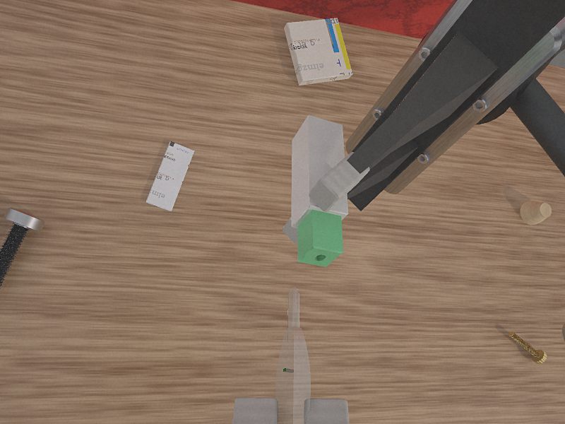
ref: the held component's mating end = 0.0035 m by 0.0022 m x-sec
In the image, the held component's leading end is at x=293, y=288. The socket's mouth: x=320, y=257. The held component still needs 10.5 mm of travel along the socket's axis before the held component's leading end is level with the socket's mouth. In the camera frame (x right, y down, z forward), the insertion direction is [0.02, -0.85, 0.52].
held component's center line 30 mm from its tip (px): x=292, y=411
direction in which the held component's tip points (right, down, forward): [0.02, -0.85, 0.52]
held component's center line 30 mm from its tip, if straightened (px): x=293, y=411
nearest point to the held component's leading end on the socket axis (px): x=321, y=293
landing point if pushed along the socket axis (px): x=294, y=252
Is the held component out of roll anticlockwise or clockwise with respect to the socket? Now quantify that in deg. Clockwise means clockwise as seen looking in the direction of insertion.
Unclear from this view: probably between 13.0° clockwise and 22.0° anticlockwise. I'd look again from closer, or from another side.
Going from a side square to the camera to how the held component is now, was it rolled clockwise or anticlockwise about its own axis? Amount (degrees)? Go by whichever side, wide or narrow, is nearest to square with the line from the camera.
Can't tell exactly from this view: somewhere between 58.0° clockwise and 23.0° clockwise. I'd look again from closer, or from another side.
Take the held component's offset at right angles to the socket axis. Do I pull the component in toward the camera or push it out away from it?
Push it out away from the camera, 3.5 mm.
